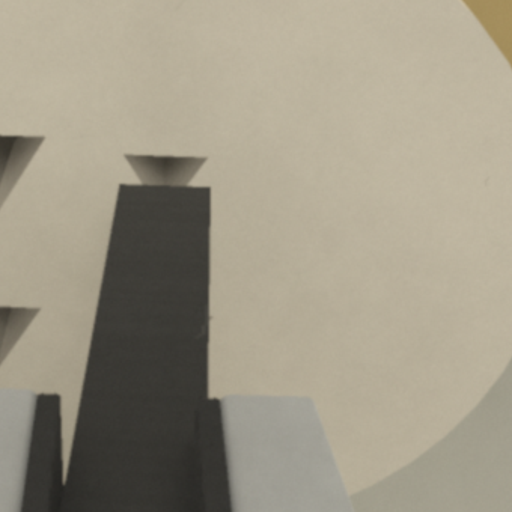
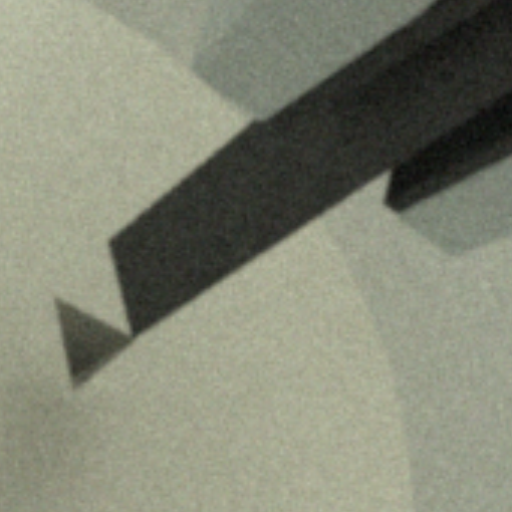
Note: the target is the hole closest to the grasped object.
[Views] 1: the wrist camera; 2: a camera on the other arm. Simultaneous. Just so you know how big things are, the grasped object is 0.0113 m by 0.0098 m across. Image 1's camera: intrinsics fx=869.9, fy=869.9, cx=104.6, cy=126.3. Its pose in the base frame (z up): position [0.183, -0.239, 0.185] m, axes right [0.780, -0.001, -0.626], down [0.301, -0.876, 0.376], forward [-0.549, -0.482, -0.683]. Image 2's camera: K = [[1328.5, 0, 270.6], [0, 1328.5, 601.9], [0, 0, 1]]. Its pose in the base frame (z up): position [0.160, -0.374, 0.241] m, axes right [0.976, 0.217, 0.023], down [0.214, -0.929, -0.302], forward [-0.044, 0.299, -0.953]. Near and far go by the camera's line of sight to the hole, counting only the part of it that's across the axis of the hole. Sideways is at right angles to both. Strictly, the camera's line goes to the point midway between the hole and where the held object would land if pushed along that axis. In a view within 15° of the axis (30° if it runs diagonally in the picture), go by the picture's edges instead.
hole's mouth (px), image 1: [164, 176]
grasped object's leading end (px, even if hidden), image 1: [165, 204]
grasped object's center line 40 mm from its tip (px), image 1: [140, 465]
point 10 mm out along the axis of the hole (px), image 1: [163, 217]
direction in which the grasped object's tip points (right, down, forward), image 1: [0.11, -0.48, 0.87]
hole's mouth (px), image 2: [88, 342]
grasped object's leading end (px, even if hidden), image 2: [143, 290]
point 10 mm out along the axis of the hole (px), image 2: [129, 316]
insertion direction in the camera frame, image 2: [-0.57, 0.13, 0.81]
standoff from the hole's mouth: 11.4 mm
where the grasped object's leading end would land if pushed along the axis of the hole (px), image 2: [95, 320]
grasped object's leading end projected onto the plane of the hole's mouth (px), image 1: [166, 158]
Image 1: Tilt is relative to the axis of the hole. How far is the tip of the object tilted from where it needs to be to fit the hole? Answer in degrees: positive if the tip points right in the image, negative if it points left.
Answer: +2°
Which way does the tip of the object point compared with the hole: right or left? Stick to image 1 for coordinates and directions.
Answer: Right
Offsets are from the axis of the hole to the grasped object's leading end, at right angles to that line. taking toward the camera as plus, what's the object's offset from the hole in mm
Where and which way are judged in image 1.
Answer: +3.0 mm
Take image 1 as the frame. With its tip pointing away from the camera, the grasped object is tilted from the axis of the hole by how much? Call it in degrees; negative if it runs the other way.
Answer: 0
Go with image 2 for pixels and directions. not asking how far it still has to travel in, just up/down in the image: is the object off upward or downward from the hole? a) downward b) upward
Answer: b
